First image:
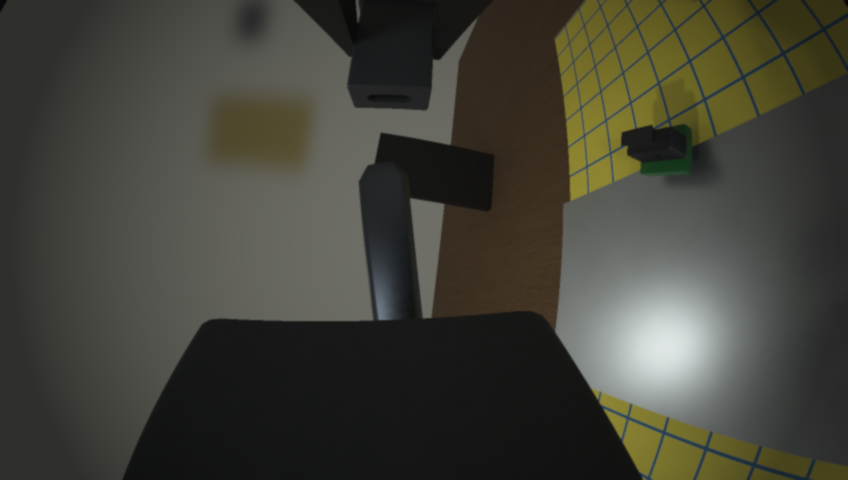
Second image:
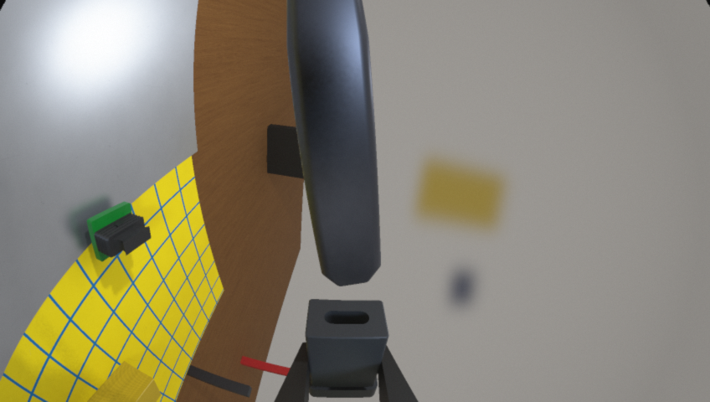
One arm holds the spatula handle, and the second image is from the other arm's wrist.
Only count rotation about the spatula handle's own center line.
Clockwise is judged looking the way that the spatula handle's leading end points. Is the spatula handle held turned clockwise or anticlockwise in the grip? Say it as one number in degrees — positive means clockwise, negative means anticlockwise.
-5
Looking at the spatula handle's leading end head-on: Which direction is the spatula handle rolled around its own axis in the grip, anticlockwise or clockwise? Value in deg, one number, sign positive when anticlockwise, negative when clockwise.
-5
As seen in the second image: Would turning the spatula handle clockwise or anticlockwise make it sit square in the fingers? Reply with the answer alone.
clockwise
